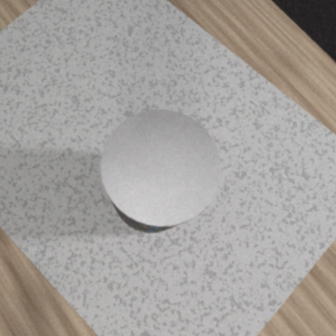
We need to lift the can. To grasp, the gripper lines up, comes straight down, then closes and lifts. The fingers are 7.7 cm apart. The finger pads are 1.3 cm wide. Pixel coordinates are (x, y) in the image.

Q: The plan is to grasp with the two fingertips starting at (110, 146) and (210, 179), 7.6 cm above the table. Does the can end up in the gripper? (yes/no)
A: yes
